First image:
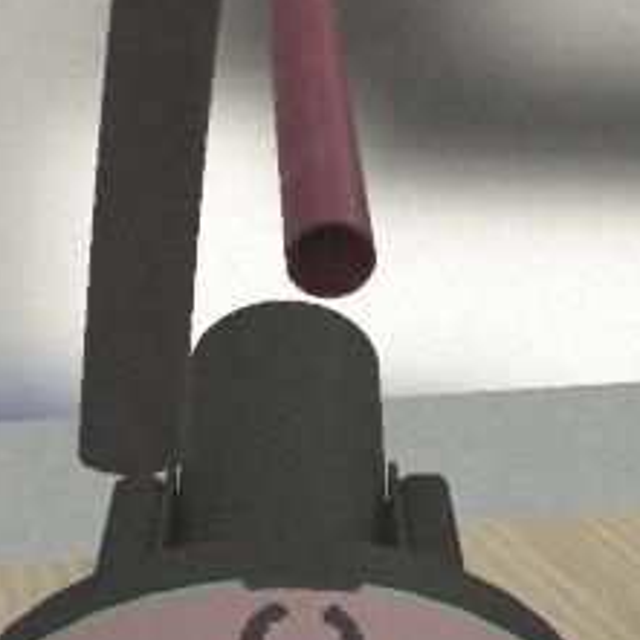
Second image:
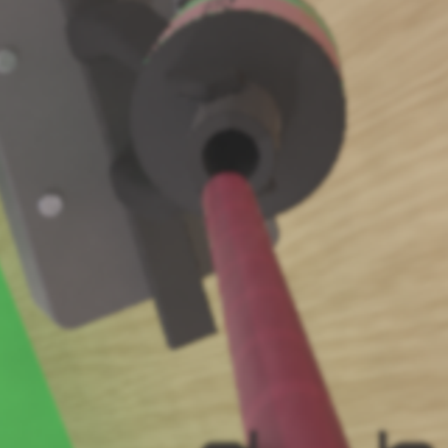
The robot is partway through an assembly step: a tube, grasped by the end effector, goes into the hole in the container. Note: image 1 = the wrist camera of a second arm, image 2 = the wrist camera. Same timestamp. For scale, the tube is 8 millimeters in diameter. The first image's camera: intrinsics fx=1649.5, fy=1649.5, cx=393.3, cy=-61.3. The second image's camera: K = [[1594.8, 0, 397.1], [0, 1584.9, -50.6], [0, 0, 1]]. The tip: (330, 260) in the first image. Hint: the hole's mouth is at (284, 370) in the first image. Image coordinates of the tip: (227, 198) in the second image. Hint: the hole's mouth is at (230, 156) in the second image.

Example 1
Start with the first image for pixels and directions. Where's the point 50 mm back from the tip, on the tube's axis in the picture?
(302, 18)
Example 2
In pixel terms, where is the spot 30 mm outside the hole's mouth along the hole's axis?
(287, 151)
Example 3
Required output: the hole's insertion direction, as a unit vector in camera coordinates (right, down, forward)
[0.05, 0.47, -0.88]
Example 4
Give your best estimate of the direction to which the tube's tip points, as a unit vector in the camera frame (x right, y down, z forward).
[0.10, 0.38, -0.92]
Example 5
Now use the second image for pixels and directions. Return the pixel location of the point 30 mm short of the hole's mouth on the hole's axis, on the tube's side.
(221, 199)
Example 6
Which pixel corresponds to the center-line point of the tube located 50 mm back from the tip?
(245, 260)
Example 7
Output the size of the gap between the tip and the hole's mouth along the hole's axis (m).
0.0125 m
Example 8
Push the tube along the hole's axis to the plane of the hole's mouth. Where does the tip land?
(231, 180)
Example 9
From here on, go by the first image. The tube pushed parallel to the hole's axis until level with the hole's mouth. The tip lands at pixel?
(332, 360)
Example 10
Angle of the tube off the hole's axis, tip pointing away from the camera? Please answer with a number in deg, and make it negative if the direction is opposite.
-6
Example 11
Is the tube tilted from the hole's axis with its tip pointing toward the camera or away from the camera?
Toward
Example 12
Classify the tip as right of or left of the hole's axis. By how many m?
Right, 0.0039 m
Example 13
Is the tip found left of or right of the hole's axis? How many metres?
Right, 0.0039 m
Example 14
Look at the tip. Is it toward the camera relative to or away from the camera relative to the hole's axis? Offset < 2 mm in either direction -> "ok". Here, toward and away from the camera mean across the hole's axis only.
ok
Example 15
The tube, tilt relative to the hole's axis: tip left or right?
Right
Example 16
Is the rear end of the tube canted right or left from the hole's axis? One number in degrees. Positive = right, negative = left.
-3
